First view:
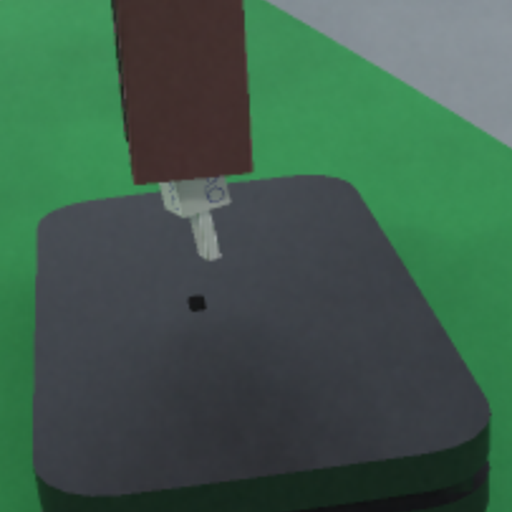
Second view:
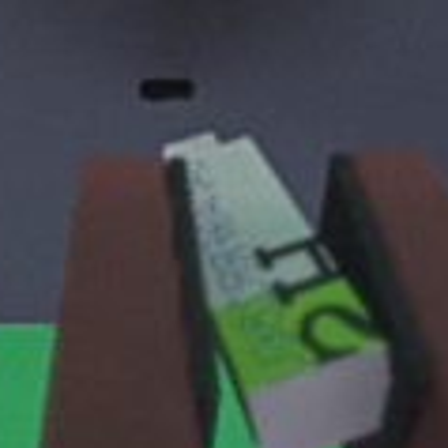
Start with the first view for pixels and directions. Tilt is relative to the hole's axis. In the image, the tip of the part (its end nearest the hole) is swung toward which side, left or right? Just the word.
right
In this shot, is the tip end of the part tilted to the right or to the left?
It's tilted to the right.
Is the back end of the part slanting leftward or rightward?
It slants leftward.
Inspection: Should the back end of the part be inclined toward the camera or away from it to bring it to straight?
The back end should be inclined 7° toward the camera.
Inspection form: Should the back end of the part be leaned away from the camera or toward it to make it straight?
The back end should be leaned 7° toward the camera.
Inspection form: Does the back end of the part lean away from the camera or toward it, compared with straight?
The back end leans 7° away from the camera.
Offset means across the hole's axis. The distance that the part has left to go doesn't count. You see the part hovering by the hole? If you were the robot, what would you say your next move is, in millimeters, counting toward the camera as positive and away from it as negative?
+1.7 mm
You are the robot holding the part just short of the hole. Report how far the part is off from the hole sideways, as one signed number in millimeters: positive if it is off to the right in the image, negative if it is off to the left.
+2.2 mm
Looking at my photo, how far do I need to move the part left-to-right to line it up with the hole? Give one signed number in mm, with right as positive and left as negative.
-2.2 mm
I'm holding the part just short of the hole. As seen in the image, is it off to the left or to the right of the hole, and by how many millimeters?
To the right, 2.2 mm
